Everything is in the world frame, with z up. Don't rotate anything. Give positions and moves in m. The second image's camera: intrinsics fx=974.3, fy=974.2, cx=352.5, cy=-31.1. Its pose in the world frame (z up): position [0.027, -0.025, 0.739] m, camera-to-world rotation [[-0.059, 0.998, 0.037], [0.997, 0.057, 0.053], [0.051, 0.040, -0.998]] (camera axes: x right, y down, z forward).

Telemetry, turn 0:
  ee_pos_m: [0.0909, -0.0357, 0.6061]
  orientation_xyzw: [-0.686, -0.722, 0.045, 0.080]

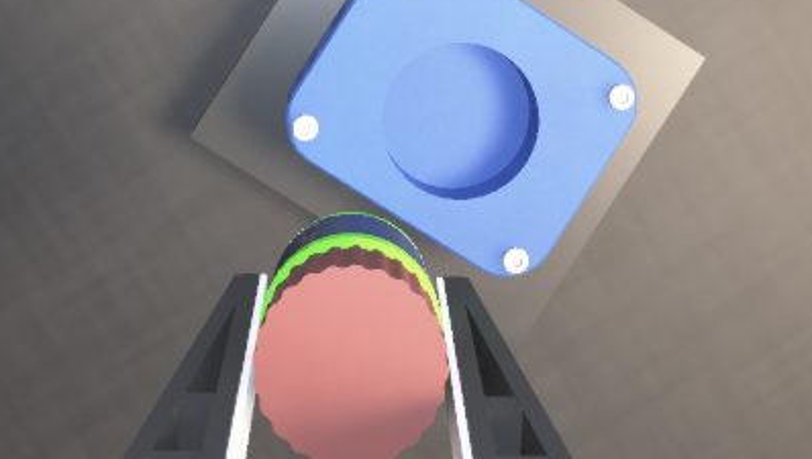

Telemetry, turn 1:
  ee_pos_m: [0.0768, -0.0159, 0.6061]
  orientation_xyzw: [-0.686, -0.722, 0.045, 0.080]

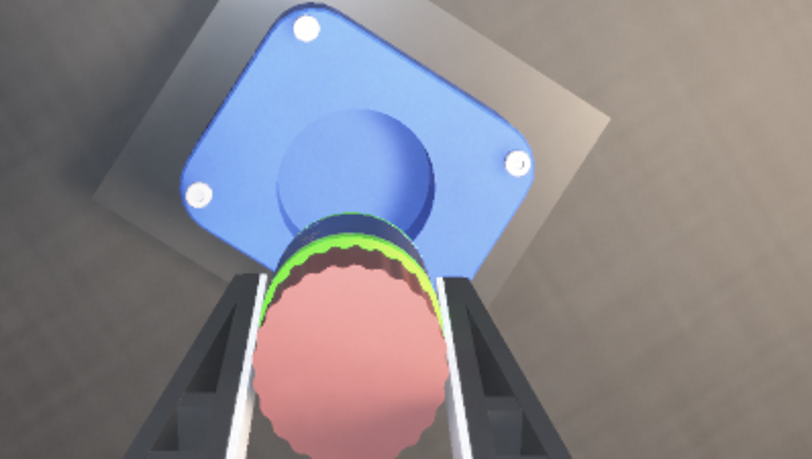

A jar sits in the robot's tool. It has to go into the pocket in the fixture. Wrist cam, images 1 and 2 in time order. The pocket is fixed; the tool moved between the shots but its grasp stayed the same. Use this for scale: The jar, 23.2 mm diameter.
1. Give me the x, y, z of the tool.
[0.0768, -0.0159, 0.6061]
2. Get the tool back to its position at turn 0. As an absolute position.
[0.0909, -0.0357, 0.6061]
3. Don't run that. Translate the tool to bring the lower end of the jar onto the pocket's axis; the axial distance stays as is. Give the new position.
[0.0736, -0.0129, 0.6061]
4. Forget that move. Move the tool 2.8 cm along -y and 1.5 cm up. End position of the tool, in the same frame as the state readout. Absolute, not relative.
[0.0768, -0.0439, 0.6211]
